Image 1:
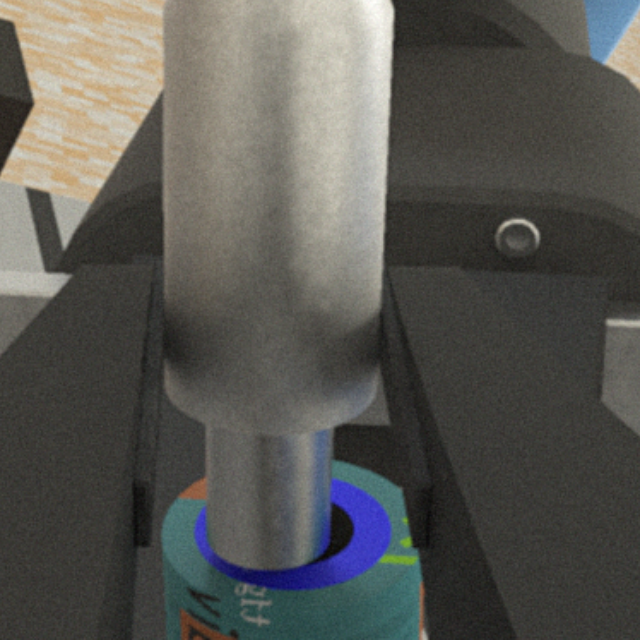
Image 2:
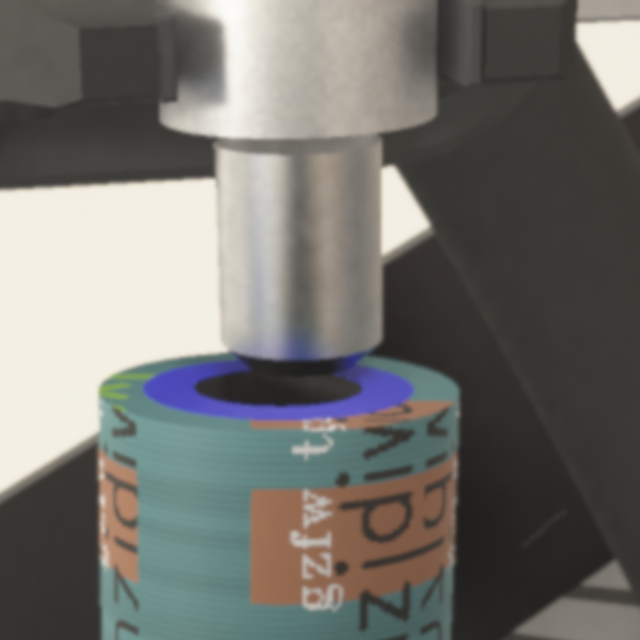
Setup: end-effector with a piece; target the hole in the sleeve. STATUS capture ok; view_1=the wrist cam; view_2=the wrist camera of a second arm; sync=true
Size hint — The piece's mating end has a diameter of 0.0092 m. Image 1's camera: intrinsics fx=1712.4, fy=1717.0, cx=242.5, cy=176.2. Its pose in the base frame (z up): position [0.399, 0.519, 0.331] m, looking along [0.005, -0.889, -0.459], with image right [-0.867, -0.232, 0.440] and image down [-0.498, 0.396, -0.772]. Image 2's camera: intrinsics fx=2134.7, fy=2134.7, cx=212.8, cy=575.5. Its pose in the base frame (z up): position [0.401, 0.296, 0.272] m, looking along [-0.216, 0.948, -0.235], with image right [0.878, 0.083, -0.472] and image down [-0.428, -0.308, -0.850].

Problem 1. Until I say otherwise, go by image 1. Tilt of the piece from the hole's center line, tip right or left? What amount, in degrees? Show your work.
Tip at [267, 550]
30 mm back along its center line: [274, 173]
If it were straight, that would be at [259, 181]
The difference has a component of 15.2 px right
At about 14.73 px/mm, that's 15.2 / 14.73 = 1.0 mm
Its tail end leans asin(1.0 / 30) = 2° that way, so its tip points left
Answer: left, 2°
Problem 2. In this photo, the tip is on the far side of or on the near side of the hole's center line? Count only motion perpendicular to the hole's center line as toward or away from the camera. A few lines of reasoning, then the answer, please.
Image 1: tip at [267, 550], hole at [292, 529]
Image 2: tip at [301, 361], hole at [278, 388]
Let g be the gap along the axis, d the offset away from image 1's camera, and s the offset to the right in image 1
s ≈ -1.9 mm
In image 1 it looks -1.5 mm out along the axis: 0.82 g + 0.58 d + 0.01 s = -1.5
In image 2 it looks 1.5 mm out along the axis: 0.97 g - 0.22 d - 0.04 s = 1.5
Solving: g = 0.7 mm, d = -3.5 mm
Answer: near side
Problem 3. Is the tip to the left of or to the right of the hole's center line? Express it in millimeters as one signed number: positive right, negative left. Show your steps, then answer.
Tip at [267, 550], hole at [292, 529]
Gap along the axis ≈ 0.7 mm
Pushed straight in, it lands at [267, 557]
Its miss has a component of 25.7 px left
Scale that way ≈ 13.22 px/mm
Offset = 25.7 / 13.22 = 1.9 mm
Answer: -1.9
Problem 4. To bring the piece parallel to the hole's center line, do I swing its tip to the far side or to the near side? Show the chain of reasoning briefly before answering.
If it were straight, the piece would be seen about 54° from end-on
It's seen about 57° from end-on
Its tail end leans 57 - 54 = 3° to the far side, so its tip points to the near side
Answer: far side
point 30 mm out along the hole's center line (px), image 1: [287, 168]
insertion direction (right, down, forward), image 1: [0.02, 0.92, 0.40]
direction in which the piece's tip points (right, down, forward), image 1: [-0.01, 0.93, 0.36]
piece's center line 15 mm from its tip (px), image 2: [297, 96]
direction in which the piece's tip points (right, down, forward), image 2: [0.03, 0.93, 0.36]
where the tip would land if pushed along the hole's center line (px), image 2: [300, 373]
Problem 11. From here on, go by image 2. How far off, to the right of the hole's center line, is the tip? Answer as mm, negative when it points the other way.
1.3
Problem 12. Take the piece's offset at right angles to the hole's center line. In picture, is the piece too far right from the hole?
Yes
